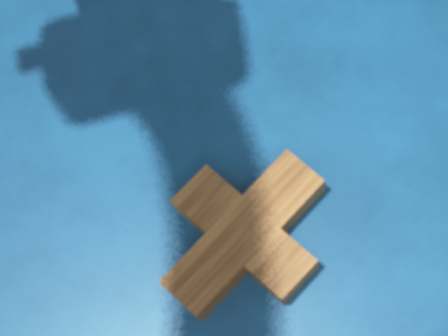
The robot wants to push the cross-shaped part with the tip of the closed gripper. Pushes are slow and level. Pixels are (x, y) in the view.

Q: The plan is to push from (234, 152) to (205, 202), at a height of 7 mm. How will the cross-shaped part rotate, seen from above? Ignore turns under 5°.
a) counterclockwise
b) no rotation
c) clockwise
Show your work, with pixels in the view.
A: In the view, it goes mostly down.
The center of mass is at (245, 234).
The push's line passes left of the center of mass.
Pushing down, left of the center of mass, turns it counterclockwise.
Answer: a
